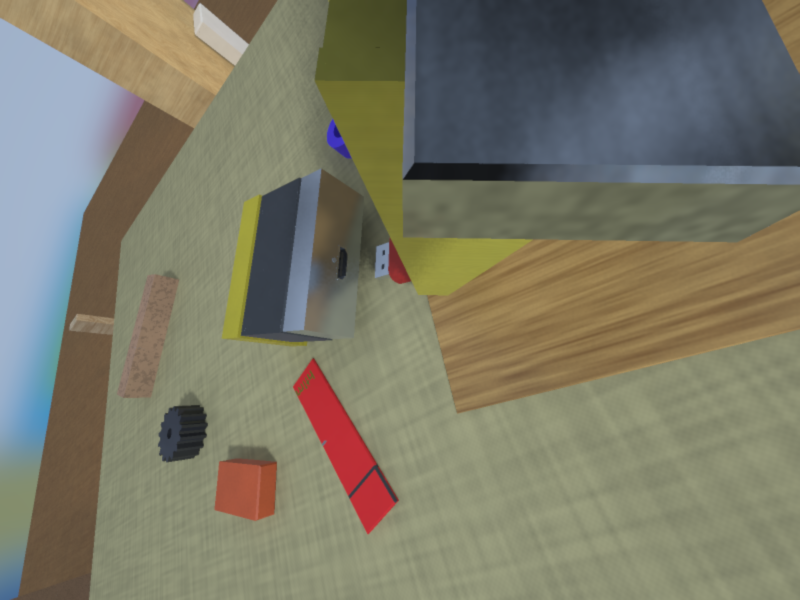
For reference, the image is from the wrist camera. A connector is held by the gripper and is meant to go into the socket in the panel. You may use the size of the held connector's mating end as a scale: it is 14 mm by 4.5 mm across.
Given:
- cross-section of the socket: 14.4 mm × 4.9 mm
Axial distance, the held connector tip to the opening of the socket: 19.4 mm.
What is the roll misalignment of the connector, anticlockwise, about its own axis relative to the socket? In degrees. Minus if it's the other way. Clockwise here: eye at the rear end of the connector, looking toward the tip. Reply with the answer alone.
-4
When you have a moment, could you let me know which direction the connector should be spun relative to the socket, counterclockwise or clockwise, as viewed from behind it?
Counterclockwise
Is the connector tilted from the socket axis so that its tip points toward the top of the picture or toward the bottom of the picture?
Down
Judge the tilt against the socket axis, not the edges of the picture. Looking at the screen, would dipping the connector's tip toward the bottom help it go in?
No
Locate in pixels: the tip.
(378, 264)
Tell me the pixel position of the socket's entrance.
(342, 263)
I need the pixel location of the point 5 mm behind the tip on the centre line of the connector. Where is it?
(388, 261)
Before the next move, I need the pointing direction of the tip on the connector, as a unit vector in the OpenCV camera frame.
[-0.80, 0.18, 0.58]
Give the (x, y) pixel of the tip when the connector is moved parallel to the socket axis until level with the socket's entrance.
(345, 271)
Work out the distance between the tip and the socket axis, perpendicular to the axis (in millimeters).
3.6 mm
